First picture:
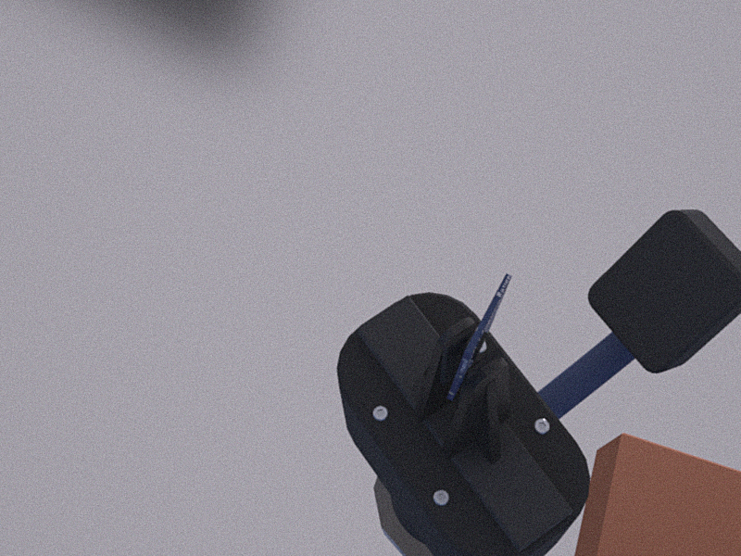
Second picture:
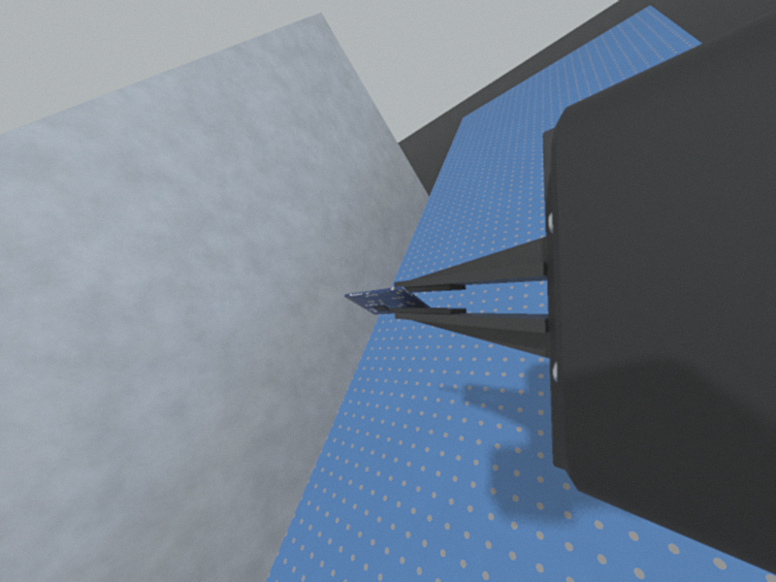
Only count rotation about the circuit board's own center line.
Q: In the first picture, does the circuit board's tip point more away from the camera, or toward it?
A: toward
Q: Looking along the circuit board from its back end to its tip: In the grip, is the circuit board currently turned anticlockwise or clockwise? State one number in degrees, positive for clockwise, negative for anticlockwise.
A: 27.1
